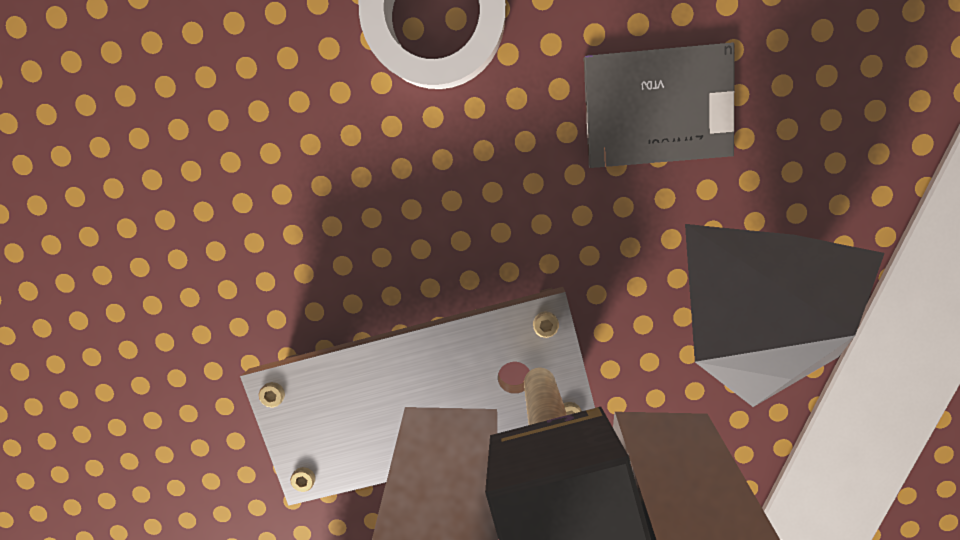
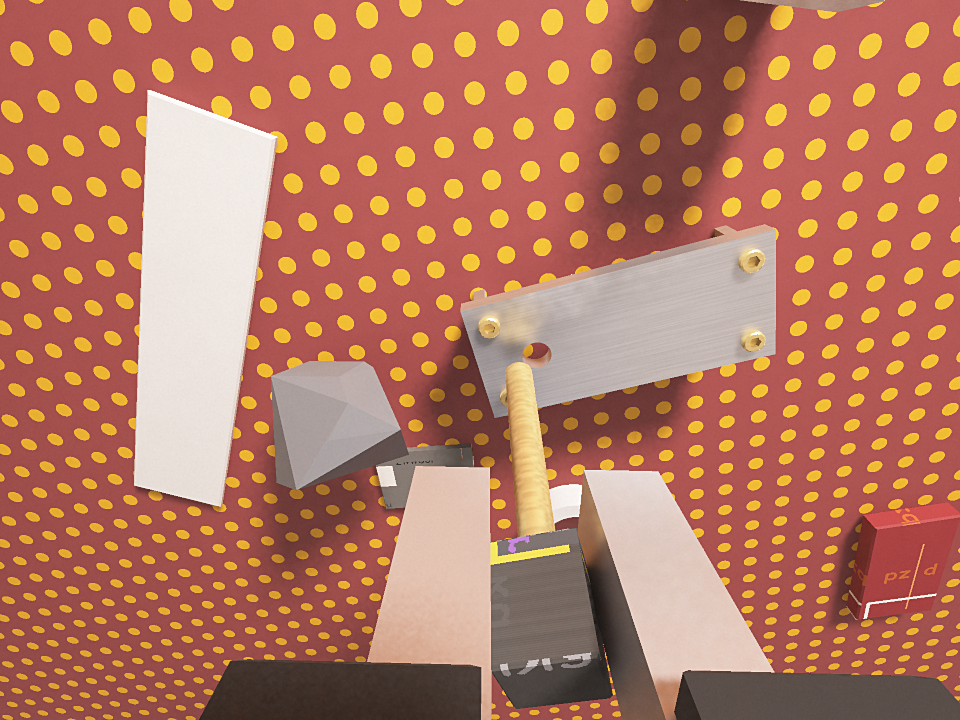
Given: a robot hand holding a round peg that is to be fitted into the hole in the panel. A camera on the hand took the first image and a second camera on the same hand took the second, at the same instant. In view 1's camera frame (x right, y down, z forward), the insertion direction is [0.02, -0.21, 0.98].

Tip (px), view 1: (539, 383)
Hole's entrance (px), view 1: (514, 377)
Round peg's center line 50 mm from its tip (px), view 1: (561, 481)
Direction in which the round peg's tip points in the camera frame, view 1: [0.04, -0.06, 1.00]
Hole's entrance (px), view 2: (536, 355)
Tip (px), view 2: (518, 372)
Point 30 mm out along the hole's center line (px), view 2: (552, 428)
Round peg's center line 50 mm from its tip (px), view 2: (540, 573)
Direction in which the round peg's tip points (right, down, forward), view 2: [-0.01, -0.60, 0.80]
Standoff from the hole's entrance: 0.62 cm
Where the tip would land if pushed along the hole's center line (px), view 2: (516, 360)
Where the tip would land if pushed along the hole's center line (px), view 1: (537, 371)
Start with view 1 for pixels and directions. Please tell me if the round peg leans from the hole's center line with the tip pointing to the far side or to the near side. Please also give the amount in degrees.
Far side, 9 degrees
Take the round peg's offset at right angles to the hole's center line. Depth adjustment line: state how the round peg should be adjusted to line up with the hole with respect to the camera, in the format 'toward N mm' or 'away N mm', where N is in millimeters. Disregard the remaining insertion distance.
away 0.8 mm
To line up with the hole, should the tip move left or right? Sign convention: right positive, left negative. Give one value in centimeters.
-0.50
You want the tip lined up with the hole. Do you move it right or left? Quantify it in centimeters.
Left, 0.50 cm
